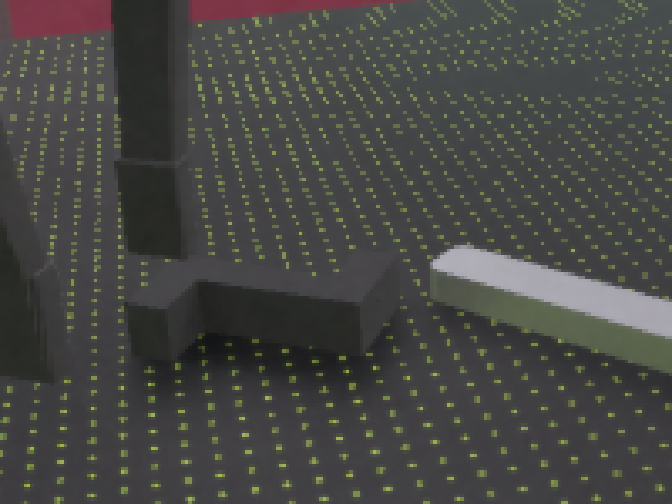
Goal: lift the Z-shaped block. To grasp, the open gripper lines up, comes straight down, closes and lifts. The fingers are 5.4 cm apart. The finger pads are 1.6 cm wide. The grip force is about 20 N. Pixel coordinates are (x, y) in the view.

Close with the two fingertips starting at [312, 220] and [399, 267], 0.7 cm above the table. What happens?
The fingers miss it, and close on air.
